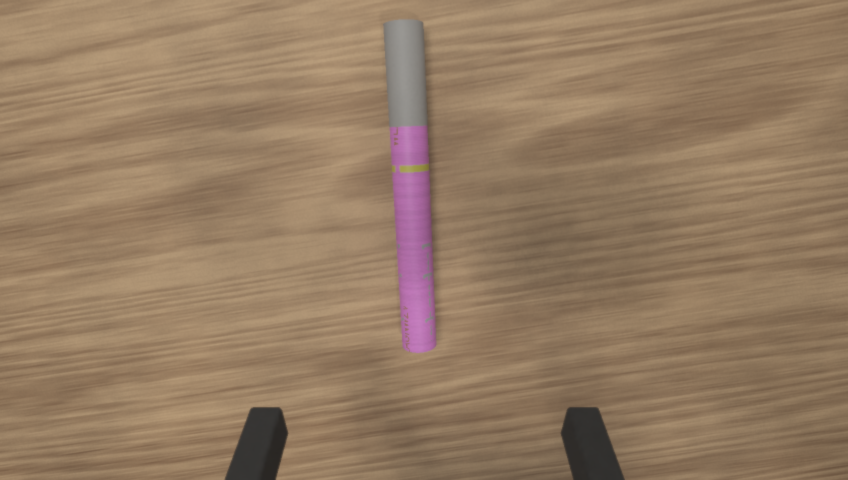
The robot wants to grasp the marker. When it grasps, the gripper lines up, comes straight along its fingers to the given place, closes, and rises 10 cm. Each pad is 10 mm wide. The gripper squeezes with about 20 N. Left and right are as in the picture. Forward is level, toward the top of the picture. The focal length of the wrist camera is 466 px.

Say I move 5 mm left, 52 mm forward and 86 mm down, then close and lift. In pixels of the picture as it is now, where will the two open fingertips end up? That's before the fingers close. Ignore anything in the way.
(322, 195) and (502, 195)

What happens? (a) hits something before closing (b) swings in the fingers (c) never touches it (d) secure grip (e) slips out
d
